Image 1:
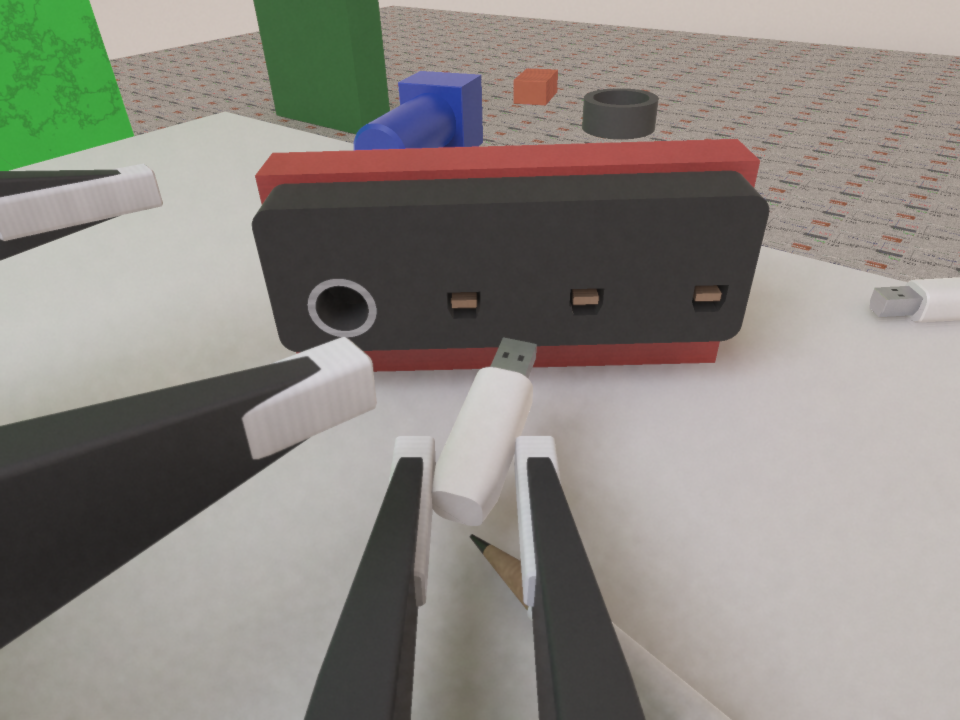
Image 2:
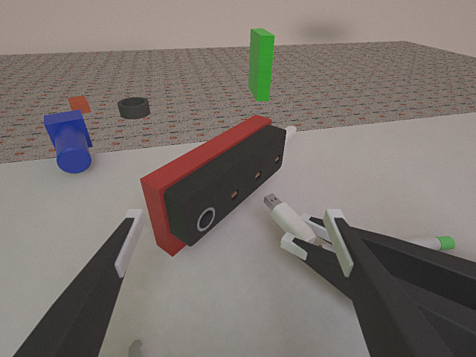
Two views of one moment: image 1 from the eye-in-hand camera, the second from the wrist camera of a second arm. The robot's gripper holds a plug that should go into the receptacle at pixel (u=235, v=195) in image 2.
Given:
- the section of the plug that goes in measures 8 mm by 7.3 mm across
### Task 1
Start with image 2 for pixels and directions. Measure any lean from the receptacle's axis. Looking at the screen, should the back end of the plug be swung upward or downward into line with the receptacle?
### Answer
upward

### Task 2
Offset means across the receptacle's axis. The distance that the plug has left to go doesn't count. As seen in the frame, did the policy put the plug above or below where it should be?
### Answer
Above

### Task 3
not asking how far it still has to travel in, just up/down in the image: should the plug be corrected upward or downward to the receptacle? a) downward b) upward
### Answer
a

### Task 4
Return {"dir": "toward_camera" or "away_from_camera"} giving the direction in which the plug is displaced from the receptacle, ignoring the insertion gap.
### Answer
{"dir": "away_from_camera"}

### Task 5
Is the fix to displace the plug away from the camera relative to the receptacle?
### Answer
No

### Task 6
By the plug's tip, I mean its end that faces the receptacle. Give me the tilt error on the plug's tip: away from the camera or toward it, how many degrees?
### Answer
Away from the camera, 7.1°

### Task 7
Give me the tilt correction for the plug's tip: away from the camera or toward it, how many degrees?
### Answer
Toward the camera, 7.1°

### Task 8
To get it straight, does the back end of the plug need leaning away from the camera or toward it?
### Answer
Away from the camera
